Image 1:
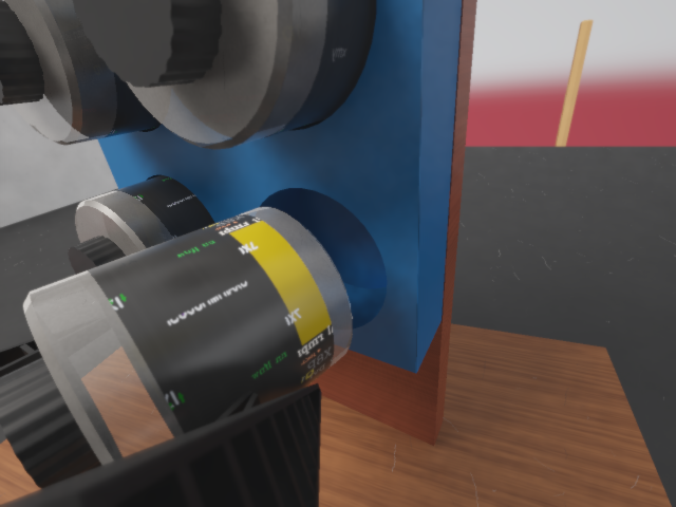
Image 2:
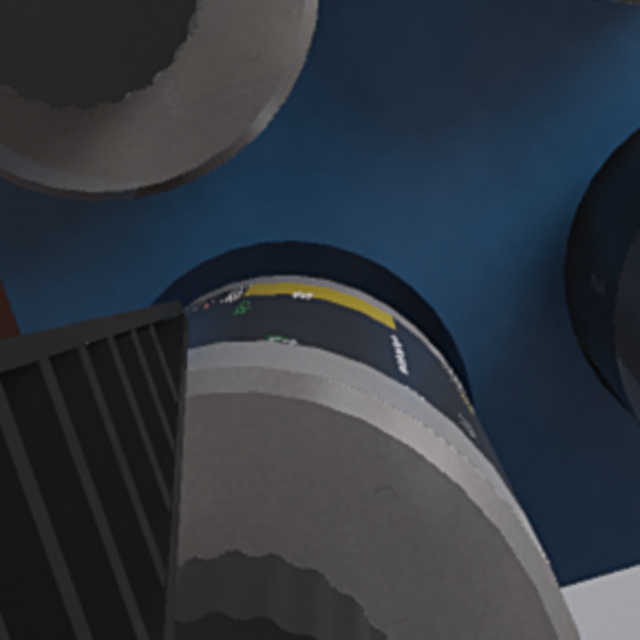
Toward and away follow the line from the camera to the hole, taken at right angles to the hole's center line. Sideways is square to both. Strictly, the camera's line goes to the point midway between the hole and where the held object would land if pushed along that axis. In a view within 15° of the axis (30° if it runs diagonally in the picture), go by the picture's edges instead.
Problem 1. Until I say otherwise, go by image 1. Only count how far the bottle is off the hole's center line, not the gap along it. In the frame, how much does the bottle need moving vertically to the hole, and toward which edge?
1 mm, toward the top edge

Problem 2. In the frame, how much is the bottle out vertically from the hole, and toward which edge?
1 mm, toward the bottom edge

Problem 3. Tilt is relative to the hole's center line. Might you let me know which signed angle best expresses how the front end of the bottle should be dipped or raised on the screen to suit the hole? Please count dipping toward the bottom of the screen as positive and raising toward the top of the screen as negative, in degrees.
-10°

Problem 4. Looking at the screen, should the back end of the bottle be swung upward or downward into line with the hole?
downward

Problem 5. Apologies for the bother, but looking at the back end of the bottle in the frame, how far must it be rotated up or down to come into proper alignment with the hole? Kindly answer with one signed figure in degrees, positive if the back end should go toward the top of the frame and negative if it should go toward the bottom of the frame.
-10°

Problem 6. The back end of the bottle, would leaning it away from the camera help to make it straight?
No

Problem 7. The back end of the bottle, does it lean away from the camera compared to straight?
Yes
